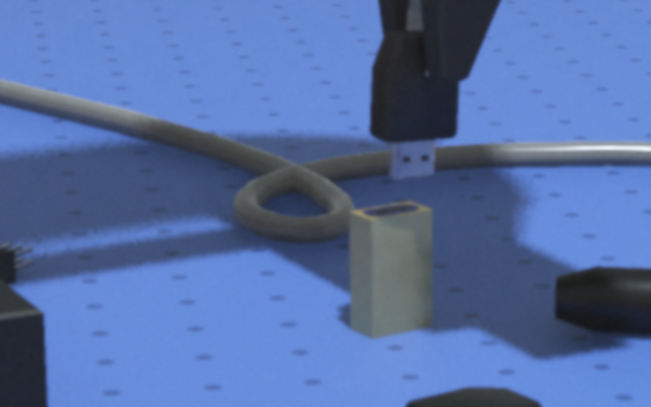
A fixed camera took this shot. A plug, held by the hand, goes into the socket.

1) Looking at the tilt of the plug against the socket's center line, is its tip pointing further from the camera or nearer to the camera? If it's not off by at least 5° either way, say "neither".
neither
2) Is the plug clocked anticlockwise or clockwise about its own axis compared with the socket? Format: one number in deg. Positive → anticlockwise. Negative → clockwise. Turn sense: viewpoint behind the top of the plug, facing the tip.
-6
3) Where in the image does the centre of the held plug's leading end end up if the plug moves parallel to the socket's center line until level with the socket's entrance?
(411, 218)
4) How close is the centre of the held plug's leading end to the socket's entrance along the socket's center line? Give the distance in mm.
8 mm
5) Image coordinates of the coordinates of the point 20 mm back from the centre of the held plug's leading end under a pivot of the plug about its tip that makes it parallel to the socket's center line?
(411, 62)
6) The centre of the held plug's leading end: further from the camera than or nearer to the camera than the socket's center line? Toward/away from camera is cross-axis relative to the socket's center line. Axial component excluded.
nearer
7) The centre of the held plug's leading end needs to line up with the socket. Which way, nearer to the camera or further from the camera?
further
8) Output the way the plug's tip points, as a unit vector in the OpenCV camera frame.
[-0.07, 0.95, 0.29]
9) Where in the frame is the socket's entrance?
(391, 210)
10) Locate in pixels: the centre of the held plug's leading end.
(411, 175)
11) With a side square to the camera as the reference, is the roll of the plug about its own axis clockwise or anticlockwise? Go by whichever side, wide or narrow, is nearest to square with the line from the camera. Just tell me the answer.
anticlockwise
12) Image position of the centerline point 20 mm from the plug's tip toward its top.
(416, 62)
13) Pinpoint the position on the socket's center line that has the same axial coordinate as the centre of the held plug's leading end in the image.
(391, 168)
